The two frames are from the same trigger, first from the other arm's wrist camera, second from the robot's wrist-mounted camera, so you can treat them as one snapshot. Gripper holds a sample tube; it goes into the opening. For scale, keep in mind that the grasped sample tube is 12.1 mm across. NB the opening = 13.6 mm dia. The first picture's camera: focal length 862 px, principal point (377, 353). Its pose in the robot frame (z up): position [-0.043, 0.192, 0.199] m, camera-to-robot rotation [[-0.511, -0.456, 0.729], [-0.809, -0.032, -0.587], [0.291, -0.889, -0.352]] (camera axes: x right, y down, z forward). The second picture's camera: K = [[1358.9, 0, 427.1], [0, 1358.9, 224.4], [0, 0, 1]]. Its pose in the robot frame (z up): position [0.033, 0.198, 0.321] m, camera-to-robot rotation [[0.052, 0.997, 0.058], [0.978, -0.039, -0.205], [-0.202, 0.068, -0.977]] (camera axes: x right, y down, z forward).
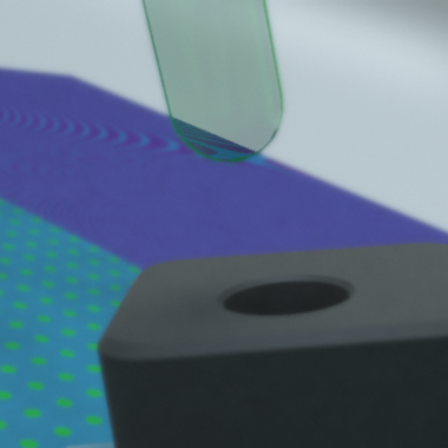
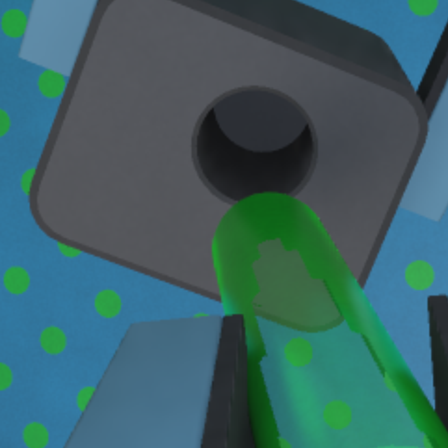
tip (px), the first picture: (238, 159)
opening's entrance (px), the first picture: (286, 293)
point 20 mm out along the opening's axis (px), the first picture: (269, 99)
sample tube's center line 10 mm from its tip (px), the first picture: (217, 63)
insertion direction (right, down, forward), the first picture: [0.05, 0.93, 0.36]
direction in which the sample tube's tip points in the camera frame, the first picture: [0.14, 0.90, 0.42]
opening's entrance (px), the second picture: (254, 148)
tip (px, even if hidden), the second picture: (265, 237)
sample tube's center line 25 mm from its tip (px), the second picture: (290, 300)
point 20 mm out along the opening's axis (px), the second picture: (248, 184)
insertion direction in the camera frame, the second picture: [-0.09, -0.24, 0.97]
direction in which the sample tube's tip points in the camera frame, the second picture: [-0.21, -0.22, 0.95]
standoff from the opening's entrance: 1.35 cm
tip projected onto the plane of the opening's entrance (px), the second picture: (267, 208)
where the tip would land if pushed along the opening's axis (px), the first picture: (250, 280)
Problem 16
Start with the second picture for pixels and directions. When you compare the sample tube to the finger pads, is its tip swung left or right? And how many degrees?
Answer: 7° left
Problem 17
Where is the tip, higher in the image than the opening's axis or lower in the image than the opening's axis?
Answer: lower
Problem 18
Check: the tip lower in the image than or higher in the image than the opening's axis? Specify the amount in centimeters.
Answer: 0.73 cm lower
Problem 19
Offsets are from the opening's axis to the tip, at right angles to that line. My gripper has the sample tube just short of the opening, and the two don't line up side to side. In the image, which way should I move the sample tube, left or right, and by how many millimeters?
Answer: Left, 1.3 mm
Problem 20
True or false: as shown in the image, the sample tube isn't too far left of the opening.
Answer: True
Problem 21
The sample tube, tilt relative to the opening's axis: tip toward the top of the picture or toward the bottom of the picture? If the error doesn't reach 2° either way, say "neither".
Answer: neither
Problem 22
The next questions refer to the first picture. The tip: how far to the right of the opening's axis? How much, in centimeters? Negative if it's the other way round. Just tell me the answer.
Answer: -0.38
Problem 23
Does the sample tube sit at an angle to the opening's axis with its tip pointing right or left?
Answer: right
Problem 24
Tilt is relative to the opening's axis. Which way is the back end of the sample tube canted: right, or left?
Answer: It's canted left.
